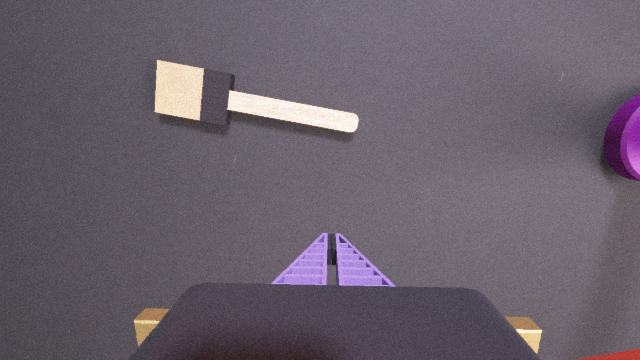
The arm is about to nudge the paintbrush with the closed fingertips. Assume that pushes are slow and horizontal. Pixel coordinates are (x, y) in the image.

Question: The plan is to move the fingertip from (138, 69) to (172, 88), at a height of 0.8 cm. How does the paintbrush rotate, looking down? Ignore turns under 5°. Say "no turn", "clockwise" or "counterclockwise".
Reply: no turn
